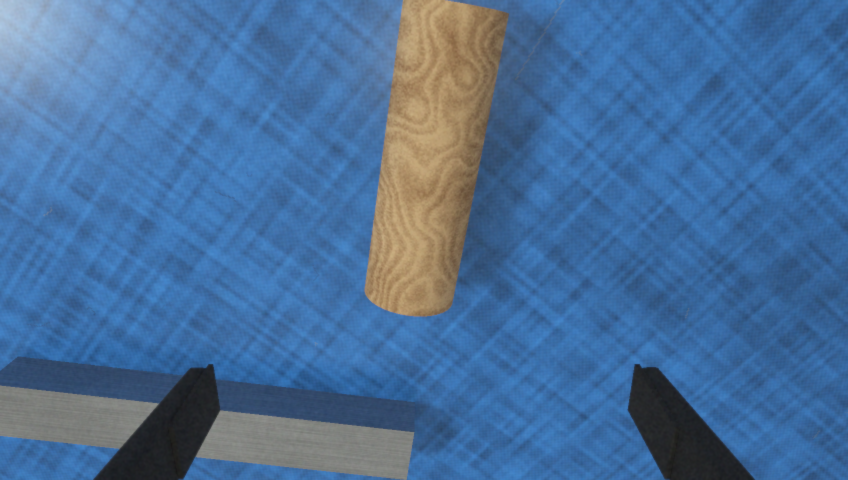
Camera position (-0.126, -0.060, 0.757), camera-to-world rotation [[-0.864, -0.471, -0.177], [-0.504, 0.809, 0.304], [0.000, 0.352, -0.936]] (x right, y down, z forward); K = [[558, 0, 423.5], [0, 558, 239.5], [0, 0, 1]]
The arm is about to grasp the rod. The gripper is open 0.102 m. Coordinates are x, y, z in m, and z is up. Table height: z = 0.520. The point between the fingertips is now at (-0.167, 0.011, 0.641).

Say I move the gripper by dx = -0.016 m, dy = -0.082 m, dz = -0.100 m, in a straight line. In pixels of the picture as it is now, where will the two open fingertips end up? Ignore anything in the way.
(434, 85) and (706, 85)

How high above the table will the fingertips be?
0.021 m

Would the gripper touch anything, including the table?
Yes

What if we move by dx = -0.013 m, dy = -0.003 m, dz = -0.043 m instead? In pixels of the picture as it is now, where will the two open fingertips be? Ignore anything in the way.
(305, 318) and (622, 318)

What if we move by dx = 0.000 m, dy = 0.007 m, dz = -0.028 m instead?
(239, 349) and (582, 349)

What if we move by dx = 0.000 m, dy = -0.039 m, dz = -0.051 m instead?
(323, 197) and (650, 197)

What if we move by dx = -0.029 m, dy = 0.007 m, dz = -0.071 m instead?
(346, 319) and (614, 319)
